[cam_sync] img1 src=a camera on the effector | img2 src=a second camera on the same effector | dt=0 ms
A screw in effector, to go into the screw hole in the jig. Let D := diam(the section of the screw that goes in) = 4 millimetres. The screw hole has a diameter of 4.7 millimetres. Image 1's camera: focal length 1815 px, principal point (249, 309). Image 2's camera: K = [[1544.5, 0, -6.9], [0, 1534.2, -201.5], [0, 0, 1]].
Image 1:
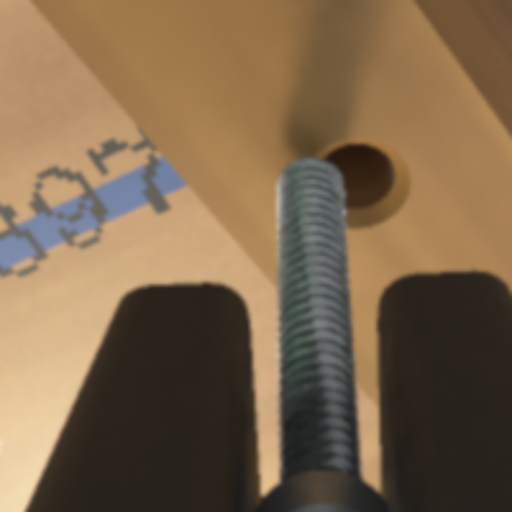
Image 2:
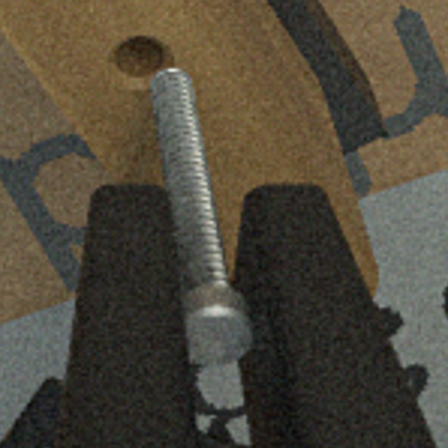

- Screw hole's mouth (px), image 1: (356, 184)
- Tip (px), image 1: (309, 184)
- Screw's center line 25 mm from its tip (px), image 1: (320, 467)
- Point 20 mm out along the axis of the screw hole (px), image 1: (373, 398)
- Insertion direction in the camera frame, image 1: [0.00, -0.60, 0.80]
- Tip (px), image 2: (170, 83)
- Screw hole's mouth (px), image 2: (140, 62)
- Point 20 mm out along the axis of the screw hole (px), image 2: (161, 208)
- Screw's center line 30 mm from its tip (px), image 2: (212, 326)
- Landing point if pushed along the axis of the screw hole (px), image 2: (169, 73)
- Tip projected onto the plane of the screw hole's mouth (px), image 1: (309, 169)
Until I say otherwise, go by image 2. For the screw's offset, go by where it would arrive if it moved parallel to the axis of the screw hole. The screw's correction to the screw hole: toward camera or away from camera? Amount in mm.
Toward camera, 1.6 mm.
